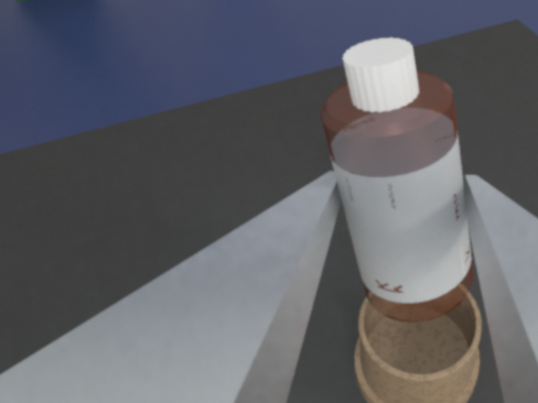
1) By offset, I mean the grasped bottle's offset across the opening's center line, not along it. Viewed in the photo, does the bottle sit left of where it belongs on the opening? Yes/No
Yes
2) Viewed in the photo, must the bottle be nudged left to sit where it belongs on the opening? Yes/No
No
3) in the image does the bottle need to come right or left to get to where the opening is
right
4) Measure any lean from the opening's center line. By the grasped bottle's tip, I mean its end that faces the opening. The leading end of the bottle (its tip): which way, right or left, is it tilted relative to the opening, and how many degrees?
Right, 11°
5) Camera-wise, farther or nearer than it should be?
Farther
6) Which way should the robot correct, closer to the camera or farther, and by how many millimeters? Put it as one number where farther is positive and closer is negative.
-7.3 mm
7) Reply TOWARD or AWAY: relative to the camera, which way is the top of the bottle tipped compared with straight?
AWAY
